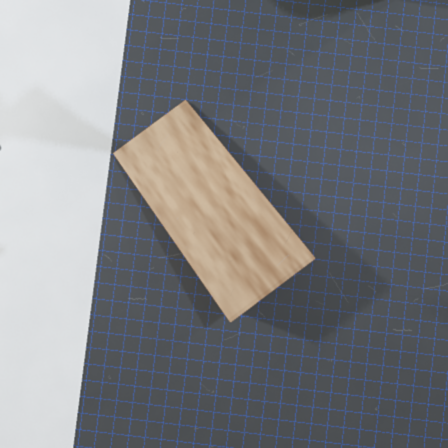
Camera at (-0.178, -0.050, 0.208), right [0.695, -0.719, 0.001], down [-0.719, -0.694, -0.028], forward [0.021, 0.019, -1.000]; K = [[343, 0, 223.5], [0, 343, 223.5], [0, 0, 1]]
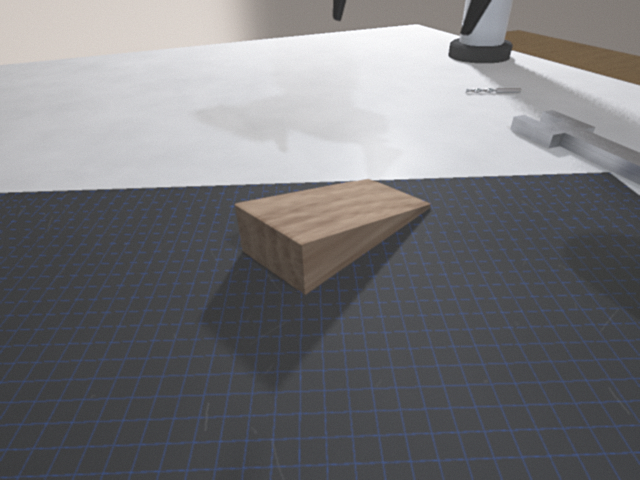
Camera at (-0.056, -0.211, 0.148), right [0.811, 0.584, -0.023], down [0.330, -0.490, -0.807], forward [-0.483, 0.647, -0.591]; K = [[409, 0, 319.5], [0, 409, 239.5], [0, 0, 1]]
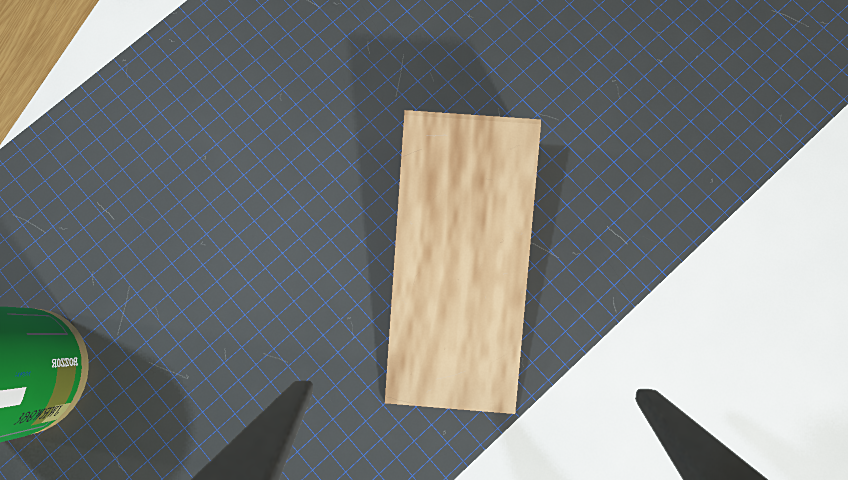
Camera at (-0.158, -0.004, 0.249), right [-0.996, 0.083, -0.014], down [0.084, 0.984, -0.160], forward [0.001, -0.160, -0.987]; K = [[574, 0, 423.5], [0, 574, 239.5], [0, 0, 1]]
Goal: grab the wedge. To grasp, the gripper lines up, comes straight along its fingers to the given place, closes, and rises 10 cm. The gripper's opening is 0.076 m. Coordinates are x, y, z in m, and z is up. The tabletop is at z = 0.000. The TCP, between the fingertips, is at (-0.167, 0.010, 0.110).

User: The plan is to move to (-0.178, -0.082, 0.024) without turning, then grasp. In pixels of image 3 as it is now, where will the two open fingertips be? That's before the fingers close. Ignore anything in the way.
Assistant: (371, 135) and (556, 138)

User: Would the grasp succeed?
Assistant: Yes.
